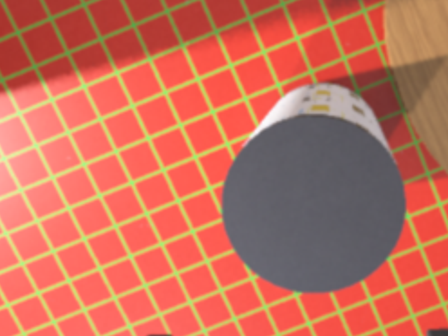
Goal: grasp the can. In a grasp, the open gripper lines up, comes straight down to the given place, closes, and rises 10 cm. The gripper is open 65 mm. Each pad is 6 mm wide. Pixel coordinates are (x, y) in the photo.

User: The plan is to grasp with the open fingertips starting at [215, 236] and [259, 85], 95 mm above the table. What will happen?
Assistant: It slips out as the fingers close.
